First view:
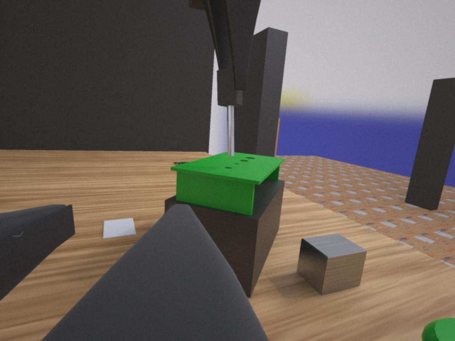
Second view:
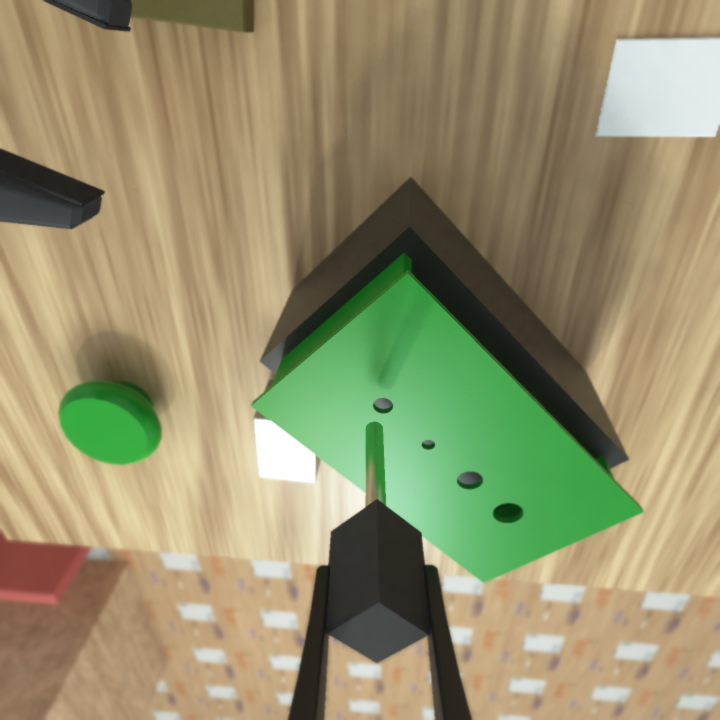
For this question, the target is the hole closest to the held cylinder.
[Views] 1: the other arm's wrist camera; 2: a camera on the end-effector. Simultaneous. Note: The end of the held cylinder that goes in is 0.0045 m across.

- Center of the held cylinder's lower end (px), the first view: (231, 155)
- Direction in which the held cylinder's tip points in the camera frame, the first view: [0.02, 0.99, 0.17]
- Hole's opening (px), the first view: (228, 167)
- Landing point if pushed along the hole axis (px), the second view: (376, 407)
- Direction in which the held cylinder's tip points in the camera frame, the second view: [0.01, -0.50, 0.87]
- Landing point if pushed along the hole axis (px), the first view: (230, 168)
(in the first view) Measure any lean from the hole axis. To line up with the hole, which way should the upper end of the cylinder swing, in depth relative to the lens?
Toward the lens
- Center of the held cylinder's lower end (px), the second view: (374, 428)
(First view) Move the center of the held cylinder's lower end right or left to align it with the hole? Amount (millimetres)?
1 mm left
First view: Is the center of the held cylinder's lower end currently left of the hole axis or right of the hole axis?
Right
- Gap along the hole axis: 9 mm
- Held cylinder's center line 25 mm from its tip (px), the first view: (230, 119)
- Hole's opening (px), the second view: (383, 405)
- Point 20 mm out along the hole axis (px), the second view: (378, 457)
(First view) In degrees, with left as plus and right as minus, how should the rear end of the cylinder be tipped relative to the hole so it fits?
-5°
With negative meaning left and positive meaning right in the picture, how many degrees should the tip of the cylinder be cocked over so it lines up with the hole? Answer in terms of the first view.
-5°
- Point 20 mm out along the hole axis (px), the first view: (230, 139)
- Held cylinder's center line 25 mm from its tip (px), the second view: (375, 498)
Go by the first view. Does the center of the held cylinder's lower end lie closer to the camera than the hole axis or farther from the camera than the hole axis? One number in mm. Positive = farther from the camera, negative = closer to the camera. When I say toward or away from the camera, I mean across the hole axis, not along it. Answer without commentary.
-1
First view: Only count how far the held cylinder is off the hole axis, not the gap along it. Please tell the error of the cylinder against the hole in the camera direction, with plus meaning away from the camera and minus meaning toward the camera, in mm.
-1 mm
